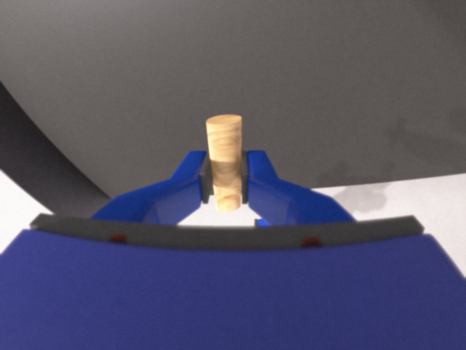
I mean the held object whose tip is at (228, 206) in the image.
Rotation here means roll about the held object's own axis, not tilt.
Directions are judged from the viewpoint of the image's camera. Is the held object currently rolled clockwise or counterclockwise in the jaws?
counterclockwise
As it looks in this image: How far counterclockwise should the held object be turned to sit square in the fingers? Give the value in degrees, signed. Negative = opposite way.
-13
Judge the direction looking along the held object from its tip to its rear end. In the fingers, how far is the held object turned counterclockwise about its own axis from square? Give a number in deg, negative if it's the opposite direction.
-13
